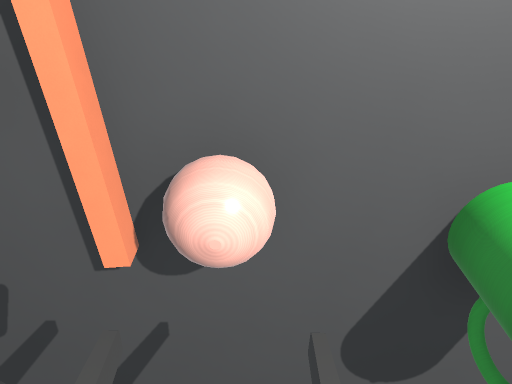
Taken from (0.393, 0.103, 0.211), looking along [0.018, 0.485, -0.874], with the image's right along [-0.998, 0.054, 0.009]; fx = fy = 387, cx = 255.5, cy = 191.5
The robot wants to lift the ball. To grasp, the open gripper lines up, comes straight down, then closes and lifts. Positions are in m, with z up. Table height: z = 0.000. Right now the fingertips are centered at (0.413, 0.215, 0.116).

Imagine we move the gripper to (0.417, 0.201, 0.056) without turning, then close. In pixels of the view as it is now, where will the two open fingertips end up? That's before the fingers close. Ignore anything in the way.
(142, 214) and (284, 217)

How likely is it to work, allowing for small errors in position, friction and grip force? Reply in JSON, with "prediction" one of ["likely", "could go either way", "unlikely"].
{"prediction": "unlikely"}

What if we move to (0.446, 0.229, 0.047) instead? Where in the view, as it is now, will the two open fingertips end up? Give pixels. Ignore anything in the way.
(102, 253) and (229, 255)
